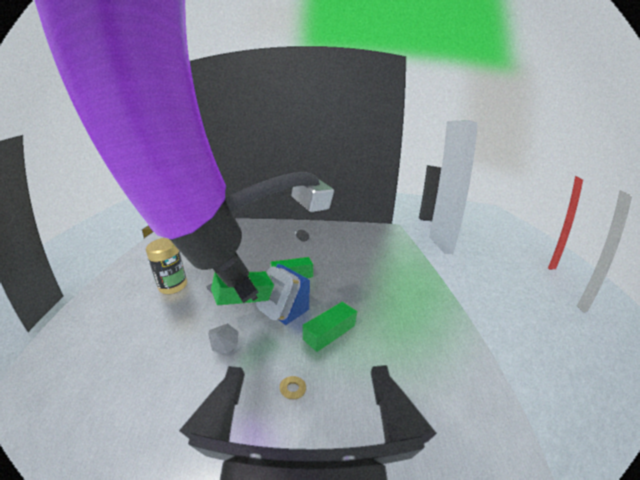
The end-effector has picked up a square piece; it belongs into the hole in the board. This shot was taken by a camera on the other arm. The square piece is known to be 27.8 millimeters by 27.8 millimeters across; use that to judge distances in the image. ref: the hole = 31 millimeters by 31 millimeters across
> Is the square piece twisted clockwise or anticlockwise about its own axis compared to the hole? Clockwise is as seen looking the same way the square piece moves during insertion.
Clockwise

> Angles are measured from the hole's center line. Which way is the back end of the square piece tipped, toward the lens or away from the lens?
Away from the lens

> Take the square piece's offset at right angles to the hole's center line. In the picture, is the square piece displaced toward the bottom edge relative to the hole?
No

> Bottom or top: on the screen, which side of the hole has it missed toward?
top

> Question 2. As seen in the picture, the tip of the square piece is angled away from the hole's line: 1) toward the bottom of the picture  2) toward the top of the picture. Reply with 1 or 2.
2

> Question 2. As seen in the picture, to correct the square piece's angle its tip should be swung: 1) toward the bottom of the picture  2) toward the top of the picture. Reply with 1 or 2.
1

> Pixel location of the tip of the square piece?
x=267, y=285

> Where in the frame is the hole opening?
x=273, y=289

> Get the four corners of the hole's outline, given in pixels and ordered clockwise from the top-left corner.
x=270, y=274, x=285, y=284, x=276, y=305, x=262, y=294

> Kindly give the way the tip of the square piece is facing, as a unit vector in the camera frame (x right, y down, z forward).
[0.74, 0.04, 0.68]

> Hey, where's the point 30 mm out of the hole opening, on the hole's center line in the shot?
x=257, y=287

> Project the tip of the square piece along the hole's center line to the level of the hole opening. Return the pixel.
x=273, y=286

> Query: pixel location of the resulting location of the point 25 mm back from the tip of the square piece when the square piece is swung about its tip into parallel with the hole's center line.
x=253, y=283
